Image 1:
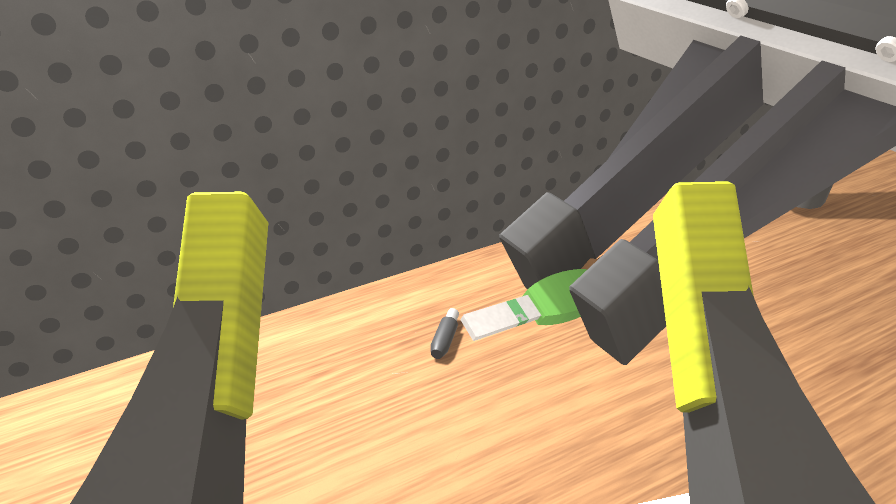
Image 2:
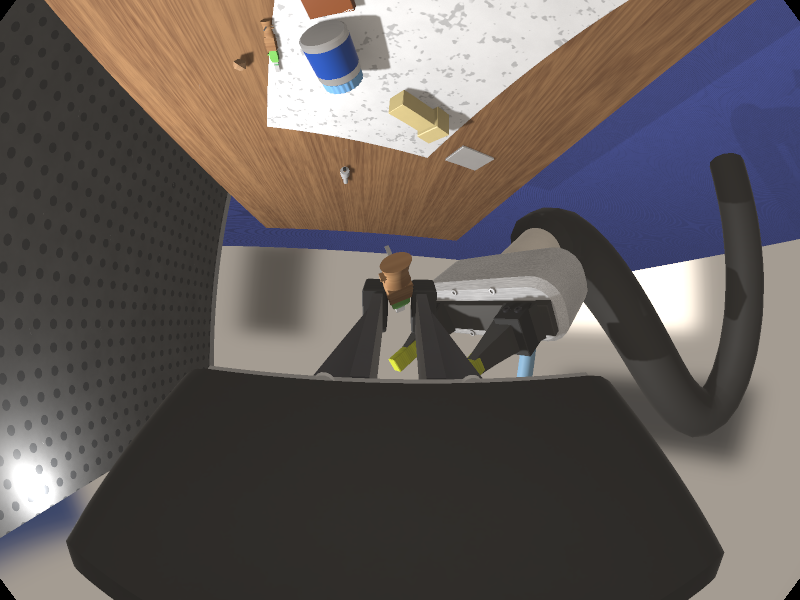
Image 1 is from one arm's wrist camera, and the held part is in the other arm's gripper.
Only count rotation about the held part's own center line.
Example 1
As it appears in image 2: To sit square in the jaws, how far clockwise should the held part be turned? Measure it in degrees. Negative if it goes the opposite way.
23
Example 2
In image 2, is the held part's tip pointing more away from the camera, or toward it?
away
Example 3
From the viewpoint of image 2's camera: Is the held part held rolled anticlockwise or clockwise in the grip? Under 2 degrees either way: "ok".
anticlockwise
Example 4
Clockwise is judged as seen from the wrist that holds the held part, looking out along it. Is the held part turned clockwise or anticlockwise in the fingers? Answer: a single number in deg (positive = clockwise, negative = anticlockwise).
-23
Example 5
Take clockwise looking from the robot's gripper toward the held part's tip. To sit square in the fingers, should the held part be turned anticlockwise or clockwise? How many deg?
clockwise, 23 degrees
